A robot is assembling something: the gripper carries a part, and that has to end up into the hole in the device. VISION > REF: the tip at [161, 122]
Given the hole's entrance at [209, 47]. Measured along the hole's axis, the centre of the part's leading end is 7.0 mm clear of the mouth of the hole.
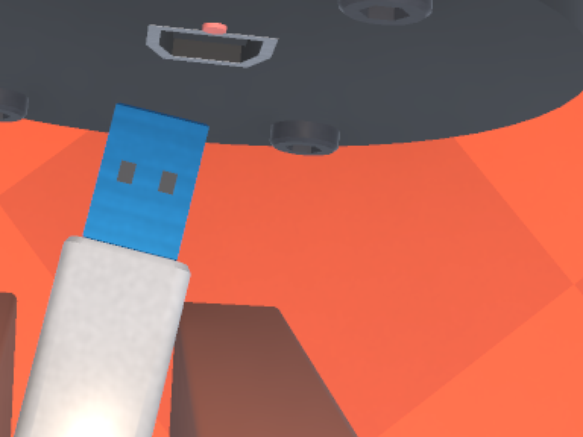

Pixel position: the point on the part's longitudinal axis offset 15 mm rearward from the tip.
[119, 291]

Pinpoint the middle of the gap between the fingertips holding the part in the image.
[91, 408]

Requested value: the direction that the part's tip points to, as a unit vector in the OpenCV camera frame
[0.25, -0.94, 0.25]

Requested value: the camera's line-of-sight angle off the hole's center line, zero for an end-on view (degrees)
74

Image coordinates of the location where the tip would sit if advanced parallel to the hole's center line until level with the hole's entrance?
[169, 43]

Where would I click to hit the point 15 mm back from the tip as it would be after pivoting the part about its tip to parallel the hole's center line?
[143, 296]

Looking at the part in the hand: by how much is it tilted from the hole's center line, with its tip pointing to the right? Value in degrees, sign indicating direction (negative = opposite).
8

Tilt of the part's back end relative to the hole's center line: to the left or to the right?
Left

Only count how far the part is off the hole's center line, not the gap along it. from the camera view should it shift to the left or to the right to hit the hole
to the right

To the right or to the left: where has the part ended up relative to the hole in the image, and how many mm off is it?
To the left, 3 mm

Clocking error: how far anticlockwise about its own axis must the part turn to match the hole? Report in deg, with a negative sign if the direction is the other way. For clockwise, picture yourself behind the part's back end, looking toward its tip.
0
